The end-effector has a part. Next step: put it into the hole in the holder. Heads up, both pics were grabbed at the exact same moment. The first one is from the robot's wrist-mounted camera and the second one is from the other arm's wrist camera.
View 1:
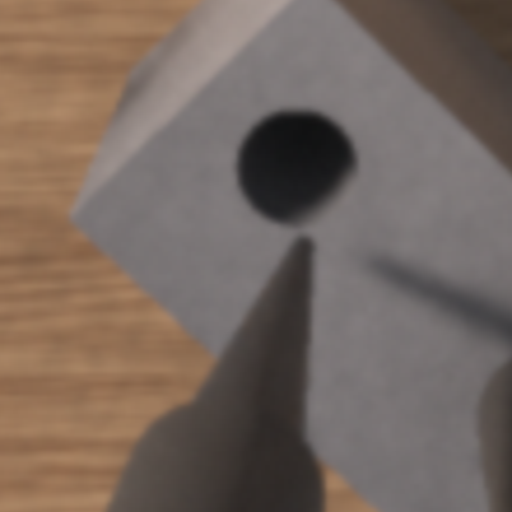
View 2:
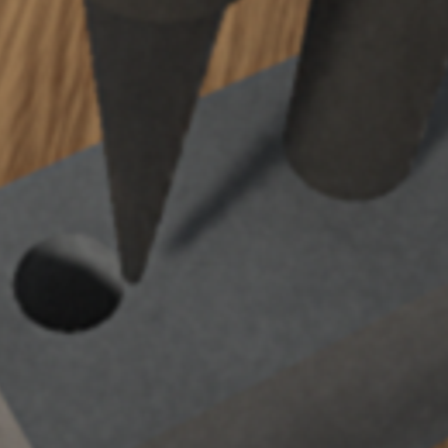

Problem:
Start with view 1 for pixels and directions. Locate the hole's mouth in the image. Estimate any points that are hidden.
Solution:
(297, 168)
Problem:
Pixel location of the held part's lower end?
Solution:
(303, 246)
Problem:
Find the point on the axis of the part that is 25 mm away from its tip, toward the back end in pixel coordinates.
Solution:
(273, 341)
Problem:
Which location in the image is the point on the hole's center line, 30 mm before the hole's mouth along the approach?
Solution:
(288, 260)
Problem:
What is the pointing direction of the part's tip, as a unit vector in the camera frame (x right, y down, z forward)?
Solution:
[0.11, -0.25, 0.96]
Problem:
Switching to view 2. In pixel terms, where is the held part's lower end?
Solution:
(132, 274)
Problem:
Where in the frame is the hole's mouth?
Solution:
(69, 283)
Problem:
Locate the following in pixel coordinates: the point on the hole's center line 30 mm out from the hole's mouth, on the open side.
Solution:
(61, 113)
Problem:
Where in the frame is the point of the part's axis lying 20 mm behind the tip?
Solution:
(139, 181)
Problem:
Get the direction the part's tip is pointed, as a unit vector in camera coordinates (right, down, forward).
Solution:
[-0.05, 0.38, 0.92]
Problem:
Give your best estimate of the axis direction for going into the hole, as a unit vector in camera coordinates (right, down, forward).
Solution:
[-0.03, 0.46, 0.89]
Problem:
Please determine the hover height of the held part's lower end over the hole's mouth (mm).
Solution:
4.0
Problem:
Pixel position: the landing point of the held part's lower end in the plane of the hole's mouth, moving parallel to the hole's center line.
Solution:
(131, 292)
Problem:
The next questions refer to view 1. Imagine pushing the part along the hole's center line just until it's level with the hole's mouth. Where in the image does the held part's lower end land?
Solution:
(304, 234)
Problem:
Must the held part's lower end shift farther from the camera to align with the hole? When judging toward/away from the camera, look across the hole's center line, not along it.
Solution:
no
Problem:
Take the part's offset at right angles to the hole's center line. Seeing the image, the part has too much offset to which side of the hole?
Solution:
The right
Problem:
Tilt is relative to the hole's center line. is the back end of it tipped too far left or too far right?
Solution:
left
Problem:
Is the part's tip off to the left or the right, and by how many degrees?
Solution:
The right, 5°
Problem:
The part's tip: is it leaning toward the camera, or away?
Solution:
toward
